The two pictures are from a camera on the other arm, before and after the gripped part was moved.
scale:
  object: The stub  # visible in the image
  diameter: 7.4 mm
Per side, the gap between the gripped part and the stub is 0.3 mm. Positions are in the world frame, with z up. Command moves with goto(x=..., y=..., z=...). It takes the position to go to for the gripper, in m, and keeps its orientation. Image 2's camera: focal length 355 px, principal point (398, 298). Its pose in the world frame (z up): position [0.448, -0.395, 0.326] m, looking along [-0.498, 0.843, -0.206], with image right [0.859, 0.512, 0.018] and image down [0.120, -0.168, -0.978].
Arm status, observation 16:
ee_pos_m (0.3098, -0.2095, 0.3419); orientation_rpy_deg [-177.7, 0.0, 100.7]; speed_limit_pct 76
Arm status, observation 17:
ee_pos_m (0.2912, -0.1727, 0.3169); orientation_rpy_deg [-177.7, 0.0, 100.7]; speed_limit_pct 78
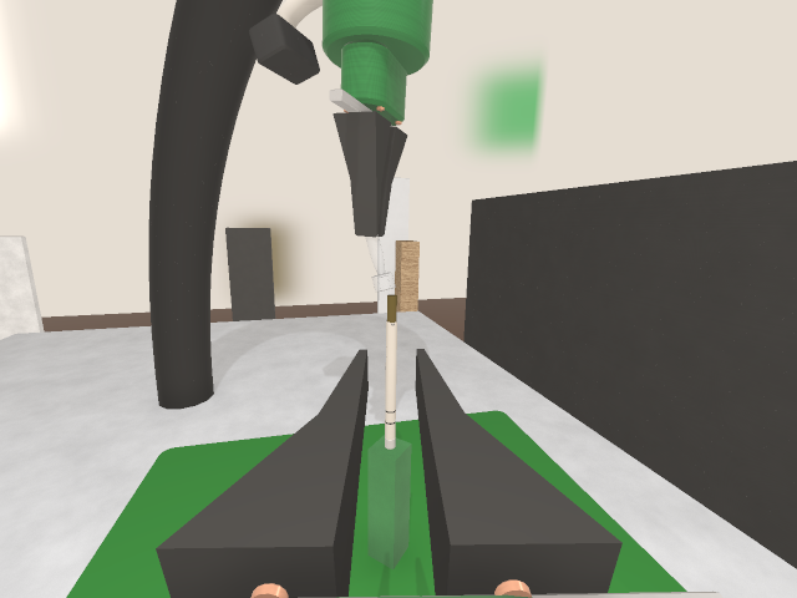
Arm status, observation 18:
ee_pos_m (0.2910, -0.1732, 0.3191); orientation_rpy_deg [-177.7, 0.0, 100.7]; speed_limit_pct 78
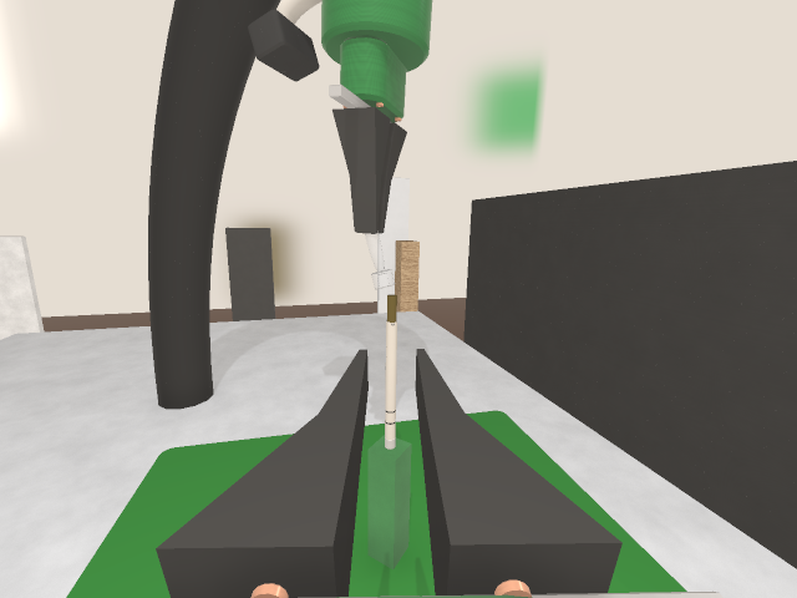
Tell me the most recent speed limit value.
78%
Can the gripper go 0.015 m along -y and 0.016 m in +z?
goto(x=0.2910, y=-0.1882, z=0.3351)
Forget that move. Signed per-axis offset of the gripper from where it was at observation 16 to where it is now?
(-0.0188, 0.0363, -0.0228)
